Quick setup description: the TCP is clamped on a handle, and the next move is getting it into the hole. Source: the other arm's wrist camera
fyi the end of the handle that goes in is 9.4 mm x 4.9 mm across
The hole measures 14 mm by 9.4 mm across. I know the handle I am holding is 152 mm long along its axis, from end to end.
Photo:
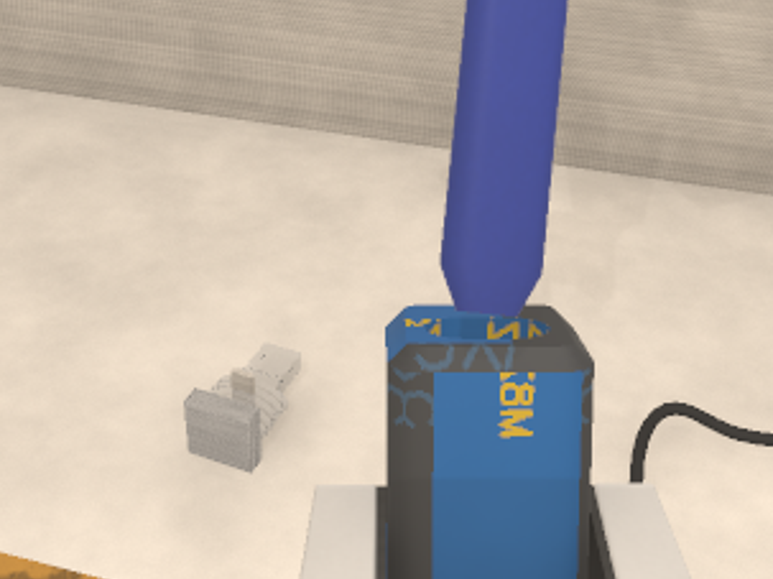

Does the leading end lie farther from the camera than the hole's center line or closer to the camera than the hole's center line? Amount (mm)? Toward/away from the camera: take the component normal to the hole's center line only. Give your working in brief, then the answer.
Leading end at [486, 313], hole at [487, 327]
Gap along the axis ≈ 7.8 mm
Pushed straight in, it lands at [485, 398]
Its miss has a component of 70.0 px closer to the camera
Scale that way ≈ 2.76 px/mm
Offset = 70.0 / 2.76 = 25.4 mm
=> 25.4 mm closer

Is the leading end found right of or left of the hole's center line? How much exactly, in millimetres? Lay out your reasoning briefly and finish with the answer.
Leading end at [486, 313], hole at [487, 327]
Gap along the axis ≈ 7.8 mm
Pushed straight in, it lands at [485, 398]
Its miss has a component of 0.7 px left
Scale that way ≈ 9.97 px/mm
Offset = 0.7 / 9.97 = 0.1 mm
=> 0.1 mm left

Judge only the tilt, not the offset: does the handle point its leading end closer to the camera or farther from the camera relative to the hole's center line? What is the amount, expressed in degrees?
14° closer

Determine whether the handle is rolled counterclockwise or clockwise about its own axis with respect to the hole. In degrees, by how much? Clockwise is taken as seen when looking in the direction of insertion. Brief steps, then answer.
Across its leading end, its midline runs from [456, 310] to [516, 316]
Matched to the hole, that would run from [455, 310] to [518, 317]
So it's rolled about 15° counterclockwise
=> 15° counterclockwise

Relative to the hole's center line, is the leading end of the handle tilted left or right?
left

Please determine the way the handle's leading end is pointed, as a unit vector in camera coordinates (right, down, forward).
[-0.10, 0.99, -0.07]

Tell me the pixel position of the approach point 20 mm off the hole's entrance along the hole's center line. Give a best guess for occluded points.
[489, 148]

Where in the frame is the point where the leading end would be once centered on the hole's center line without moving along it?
[488, 258]
